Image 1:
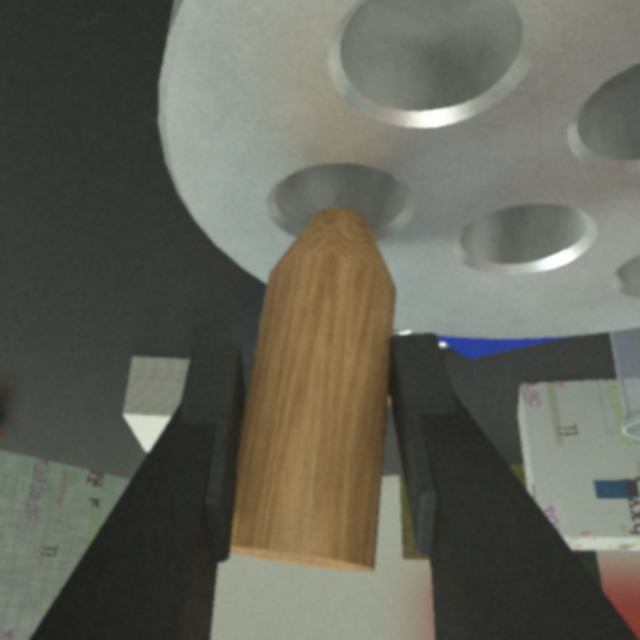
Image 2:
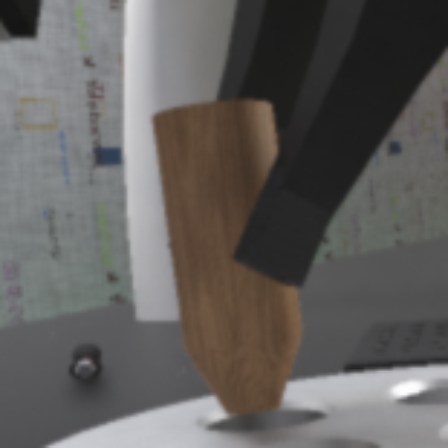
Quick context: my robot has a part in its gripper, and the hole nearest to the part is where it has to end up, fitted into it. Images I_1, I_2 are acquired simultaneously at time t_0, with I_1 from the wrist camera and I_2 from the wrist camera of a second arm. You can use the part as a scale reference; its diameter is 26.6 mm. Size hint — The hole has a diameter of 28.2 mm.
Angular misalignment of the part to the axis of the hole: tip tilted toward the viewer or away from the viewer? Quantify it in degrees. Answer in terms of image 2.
Toward, 6°
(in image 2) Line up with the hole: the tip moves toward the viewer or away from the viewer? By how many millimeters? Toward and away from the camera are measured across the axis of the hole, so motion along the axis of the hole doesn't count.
Away, 1.3 mm
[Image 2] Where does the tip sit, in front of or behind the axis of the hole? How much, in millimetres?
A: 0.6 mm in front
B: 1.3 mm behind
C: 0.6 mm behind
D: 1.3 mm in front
D
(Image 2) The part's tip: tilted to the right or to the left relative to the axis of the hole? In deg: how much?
Right, 2°
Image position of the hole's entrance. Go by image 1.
(340, 208)
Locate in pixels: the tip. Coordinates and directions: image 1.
(340, 222)
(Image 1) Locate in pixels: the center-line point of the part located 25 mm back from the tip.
(326, 327)
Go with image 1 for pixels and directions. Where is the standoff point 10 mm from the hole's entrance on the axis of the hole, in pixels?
(340, 249)
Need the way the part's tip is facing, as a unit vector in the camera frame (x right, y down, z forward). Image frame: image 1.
[0.13, -0.88, 0.47]
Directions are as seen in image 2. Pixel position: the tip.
(253, 410)
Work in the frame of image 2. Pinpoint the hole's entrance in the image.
(266, 414)
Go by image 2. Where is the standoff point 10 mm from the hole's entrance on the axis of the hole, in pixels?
(262, 371)
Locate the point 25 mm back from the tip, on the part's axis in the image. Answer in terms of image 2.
(238, 301)
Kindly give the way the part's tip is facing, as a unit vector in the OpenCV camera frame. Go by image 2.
[0.13, 0.99, 0.03]
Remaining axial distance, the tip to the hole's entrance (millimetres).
1.6 mm
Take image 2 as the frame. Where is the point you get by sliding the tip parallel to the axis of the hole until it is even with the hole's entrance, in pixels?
(254, 417)
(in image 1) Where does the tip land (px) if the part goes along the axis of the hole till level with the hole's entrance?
(340, 216)
